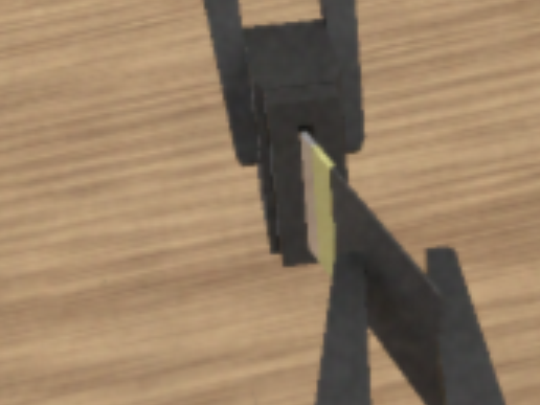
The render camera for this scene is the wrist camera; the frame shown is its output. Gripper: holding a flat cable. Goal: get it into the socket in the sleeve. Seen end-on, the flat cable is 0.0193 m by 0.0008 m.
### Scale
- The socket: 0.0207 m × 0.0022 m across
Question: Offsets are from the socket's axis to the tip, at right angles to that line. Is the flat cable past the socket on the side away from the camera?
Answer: No
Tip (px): [307, 191]
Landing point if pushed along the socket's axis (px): [297, 152]
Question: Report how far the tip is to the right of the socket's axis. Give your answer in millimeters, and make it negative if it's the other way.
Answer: -0.6
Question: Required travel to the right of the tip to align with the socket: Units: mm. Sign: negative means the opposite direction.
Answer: 0.6
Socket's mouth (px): [310, 185]
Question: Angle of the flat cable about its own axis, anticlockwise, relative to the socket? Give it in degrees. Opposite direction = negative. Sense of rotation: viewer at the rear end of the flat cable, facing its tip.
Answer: 0
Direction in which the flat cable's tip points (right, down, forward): [-0.43, -0.48, 0.77]
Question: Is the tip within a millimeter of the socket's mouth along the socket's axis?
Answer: No
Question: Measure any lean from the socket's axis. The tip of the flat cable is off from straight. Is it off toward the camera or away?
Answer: toward
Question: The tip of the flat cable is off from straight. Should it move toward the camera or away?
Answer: away
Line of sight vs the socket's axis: 31°
